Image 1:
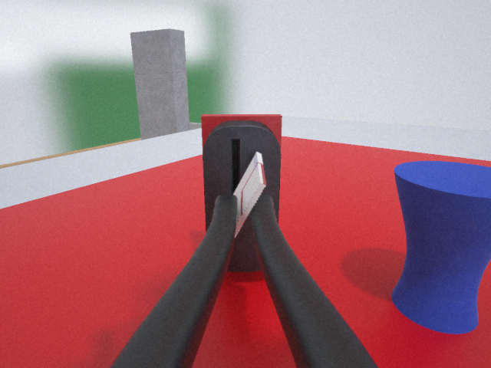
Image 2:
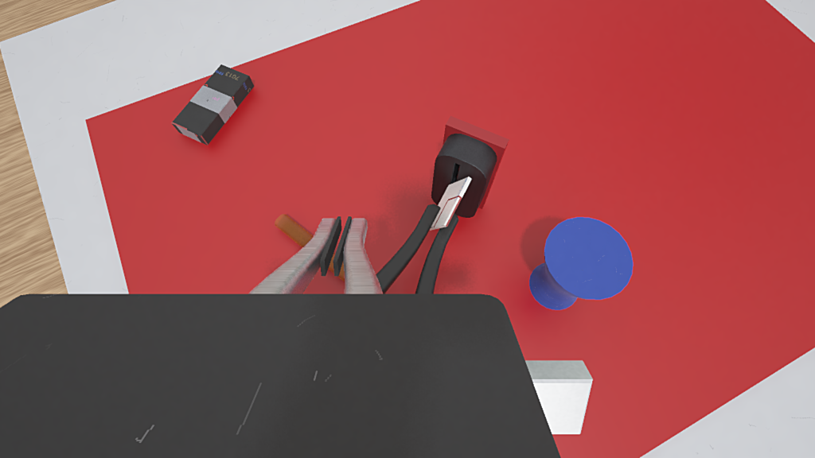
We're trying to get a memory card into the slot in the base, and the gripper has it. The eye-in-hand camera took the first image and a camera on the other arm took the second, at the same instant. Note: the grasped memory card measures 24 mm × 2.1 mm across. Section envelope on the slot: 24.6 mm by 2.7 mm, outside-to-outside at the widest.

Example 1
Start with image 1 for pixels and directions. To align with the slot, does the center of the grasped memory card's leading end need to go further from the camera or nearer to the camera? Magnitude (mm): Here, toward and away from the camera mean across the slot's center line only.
3.0 mm nearer

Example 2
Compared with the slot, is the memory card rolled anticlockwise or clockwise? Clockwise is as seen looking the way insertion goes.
clockwise

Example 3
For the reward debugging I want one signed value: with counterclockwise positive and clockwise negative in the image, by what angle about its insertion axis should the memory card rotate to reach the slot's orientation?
27°

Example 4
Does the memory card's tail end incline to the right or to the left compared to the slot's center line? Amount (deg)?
1° left

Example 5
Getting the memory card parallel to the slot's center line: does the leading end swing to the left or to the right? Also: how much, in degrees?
1° left

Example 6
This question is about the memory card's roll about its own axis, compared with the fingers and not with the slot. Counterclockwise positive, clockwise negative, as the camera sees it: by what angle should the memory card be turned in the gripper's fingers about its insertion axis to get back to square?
27°

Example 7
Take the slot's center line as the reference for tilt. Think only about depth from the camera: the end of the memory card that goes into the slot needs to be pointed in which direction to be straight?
Away from the camera

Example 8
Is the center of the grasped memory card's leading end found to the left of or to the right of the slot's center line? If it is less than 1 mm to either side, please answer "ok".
right

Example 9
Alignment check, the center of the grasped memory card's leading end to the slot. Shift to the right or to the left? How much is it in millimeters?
3.9 mm left
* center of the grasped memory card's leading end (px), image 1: [245, 177]
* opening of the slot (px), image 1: [235, 170]
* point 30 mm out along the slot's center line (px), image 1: [234, 195]
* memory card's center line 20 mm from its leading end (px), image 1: [245, 198]
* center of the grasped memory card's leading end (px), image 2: [459, 181]
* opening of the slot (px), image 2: [454, 175]
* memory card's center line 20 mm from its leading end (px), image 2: [445, 210]
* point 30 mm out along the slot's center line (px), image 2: [432, 217]
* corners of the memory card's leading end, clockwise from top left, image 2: [448, 184], [468, 176], [471, 178], [451, 186]
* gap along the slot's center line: 0.9 mm
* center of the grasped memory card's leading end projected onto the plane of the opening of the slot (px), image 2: [460, 180]
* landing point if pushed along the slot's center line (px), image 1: [245, 176]

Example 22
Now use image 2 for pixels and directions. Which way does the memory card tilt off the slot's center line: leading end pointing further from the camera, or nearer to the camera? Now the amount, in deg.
4° nearer

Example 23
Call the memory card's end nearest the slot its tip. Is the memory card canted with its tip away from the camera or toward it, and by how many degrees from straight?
Tip toward the camera, 4°
